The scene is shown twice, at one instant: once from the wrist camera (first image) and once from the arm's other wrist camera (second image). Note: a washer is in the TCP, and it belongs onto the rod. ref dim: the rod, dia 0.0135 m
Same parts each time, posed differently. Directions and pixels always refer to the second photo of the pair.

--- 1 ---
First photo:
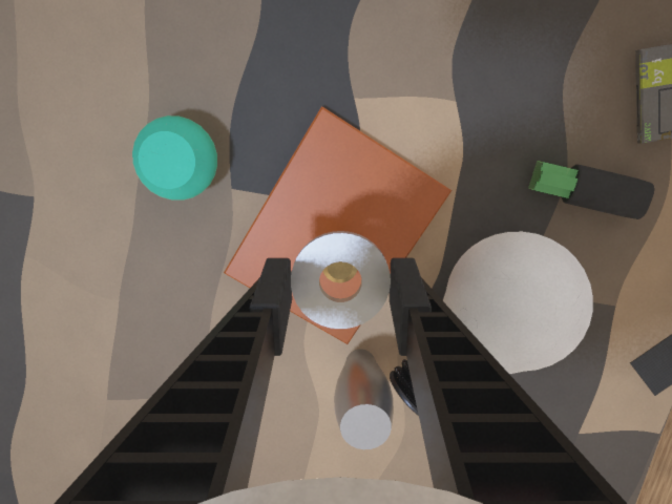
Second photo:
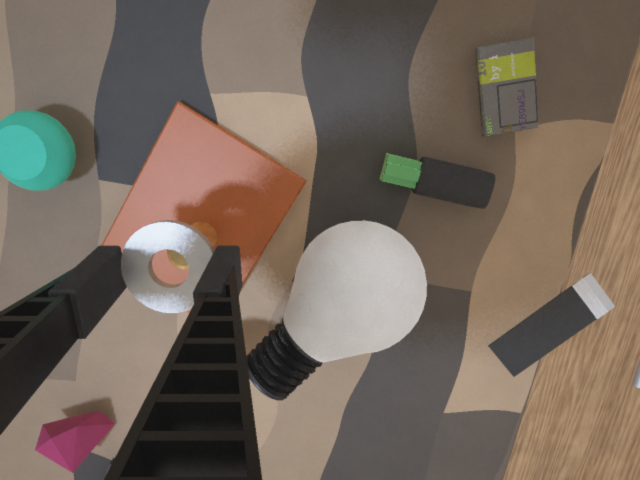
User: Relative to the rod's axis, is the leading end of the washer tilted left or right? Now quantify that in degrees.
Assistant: 0°
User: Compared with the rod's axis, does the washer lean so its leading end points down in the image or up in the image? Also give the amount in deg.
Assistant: 0°
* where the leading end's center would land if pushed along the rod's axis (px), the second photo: (183, 254)
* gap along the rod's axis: 14.4 mm

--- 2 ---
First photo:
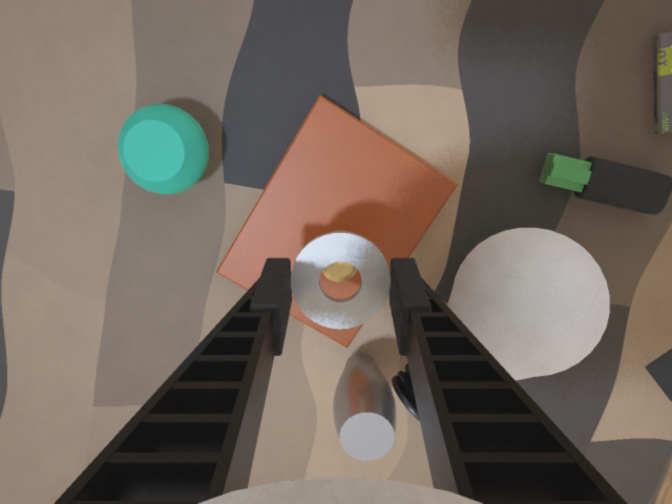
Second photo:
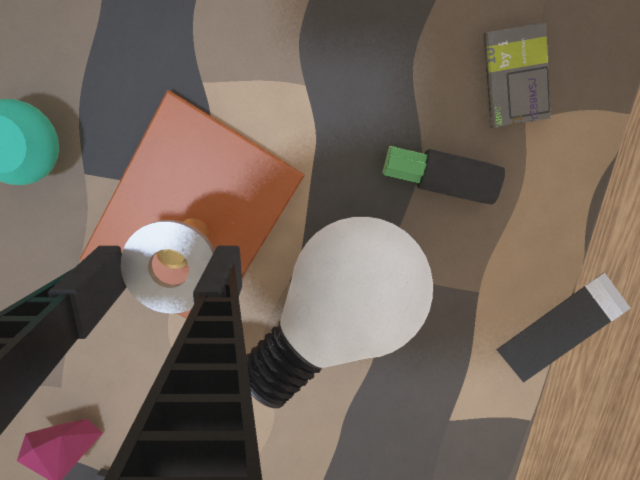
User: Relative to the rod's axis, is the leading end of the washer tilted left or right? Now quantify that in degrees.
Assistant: 0°
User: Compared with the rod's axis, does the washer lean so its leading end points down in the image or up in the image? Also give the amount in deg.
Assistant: down, 1°
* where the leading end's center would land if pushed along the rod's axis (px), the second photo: (174, 263)
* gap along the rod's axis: 2.7 mm

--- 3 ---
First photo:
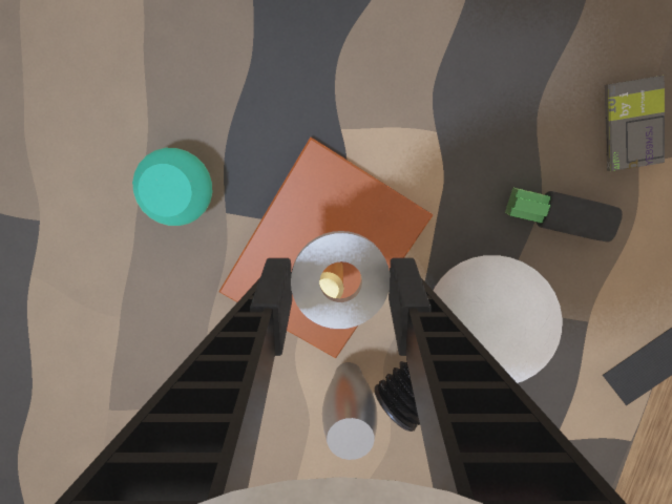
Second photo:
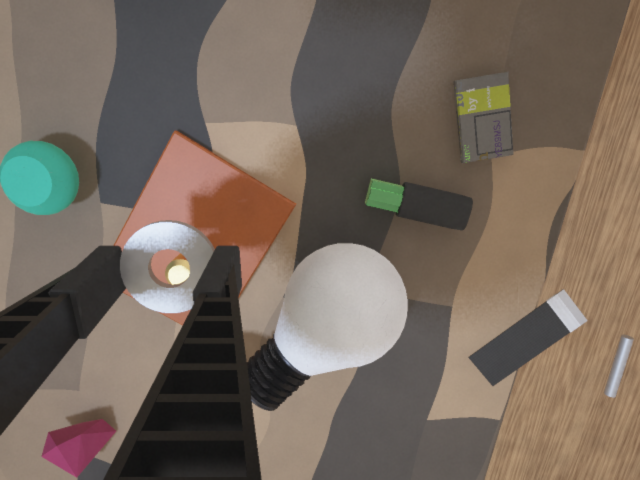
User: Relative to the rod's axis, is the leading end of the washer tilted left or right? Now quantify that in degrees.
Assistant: left, 4°
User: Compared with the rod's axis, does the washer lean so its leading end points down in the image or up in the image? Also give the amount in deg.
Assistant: 0°
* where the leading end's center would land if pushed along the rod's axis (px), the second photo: (190, 246)
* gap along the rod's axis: 25.2 mm
